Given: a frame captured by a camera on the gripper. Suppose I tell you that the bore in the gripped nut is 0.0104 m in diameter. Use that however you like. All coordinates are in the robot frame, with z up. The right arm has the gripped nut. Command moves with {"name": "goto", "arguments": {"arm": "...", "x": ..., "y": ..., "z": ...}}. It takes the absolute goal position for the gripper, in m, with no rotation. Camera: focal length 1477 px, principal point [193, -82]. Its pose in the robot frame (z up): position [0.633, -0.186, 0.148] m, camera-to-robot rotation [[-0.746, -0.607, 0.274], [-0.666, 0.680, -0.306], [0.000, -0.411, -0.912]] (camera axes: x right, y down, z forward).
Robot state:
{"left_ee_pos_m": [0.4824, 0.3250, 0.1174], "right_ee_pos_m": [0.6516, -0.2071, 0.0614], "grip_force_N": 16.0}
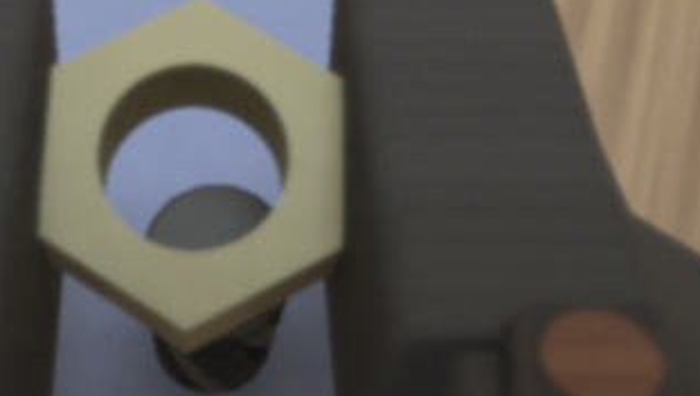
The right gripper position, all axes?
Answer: [0.6516, -0.2071, 0.0614]

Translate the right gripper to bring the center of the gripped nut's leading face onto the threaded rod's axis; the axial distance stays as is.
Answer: {"name": "goto", "arguments": {"arm": "right", "x": 0.6488, "y": -0.2064, "z": 0.0614}}
